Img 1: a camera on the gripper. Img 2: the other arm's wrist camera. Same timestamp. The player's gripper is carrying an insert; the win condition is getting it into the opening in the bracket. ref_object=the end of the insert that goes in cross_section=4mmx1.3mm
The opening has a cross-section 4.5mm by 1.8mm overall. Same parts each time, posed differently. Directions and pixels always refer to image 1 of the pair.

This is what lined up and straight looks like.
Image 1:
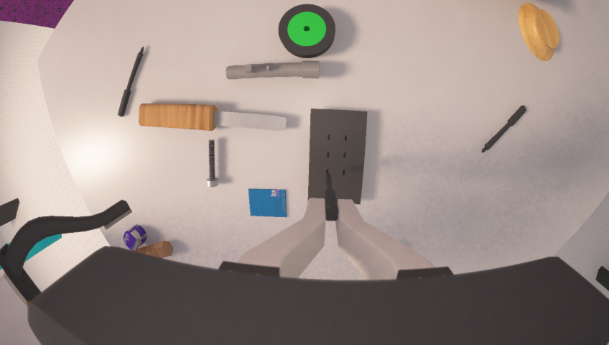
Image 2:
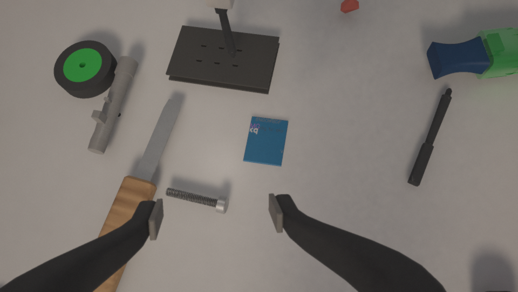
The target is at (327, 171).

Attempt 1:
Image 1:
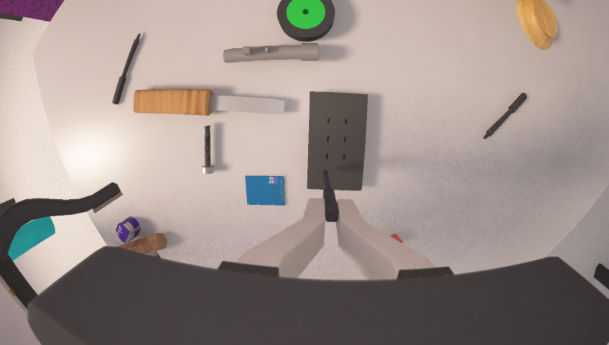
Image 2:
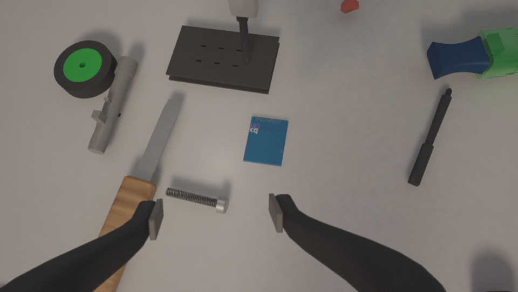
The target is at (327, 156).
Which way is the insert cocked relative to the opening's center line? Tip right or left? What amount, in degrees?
Left, 1 degree
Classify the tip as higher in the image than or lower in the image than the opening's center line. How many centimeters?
Lower, 1.1 cm
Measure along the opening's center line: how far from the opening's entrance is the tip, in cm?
0.6 cm

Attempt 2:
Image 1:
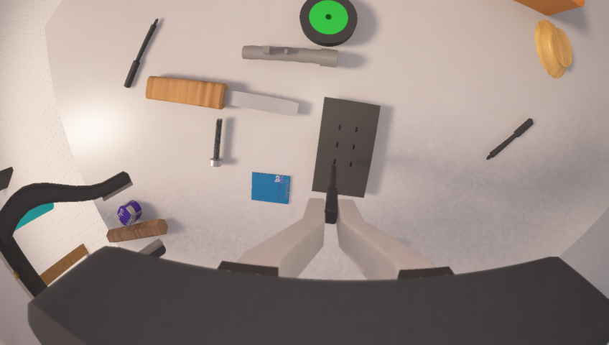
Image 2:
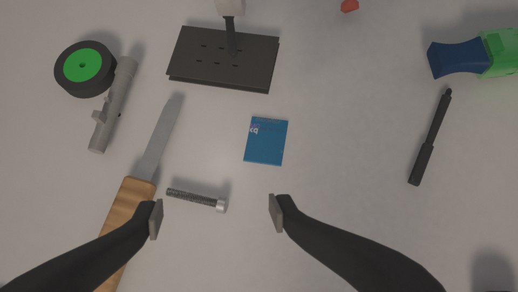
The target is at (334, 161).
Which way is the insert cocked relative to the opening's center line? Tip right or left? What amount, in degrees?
Right, 3 degrees
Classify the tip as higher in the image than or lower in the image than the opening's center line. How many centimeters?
0.0 cm
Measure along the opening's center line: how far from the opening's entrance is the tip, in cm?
1.1 cm

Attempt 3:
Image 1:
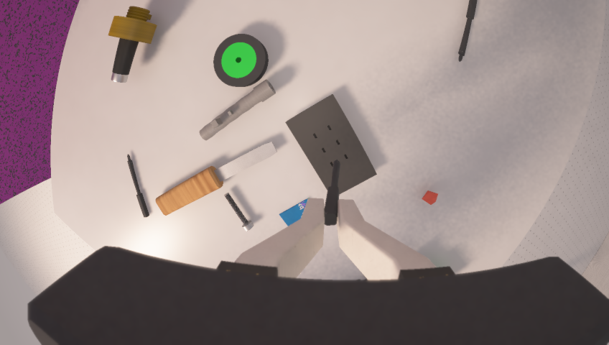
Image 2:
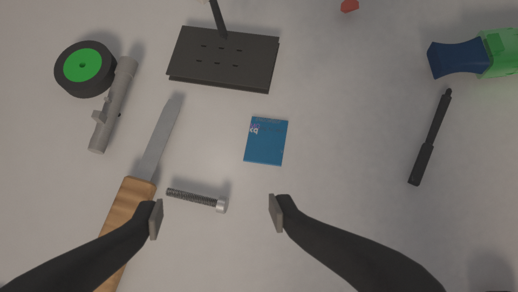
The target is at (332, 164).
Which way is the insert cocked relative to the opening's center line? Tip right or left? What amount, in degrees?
Right, 7 degrees
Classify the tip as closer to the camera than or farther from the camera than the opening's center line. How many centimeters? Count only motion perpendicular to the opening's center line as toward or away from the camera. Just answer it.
Closer, 0.8 cm
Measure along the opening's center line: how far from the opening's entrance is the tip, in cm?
2.0 cm
